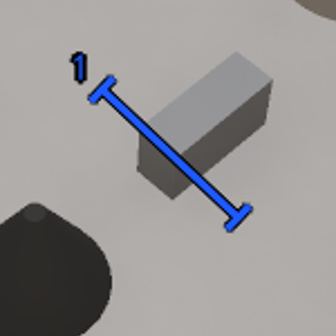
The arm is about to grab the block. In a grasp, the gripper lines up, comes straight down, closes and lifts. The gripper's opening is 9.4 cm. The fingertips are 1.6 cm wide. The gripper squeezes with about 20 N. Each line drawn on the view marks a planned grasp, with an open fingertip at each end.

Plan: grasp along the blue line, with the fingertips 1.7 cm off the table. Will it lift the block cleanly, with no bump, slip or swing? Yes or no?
Yes
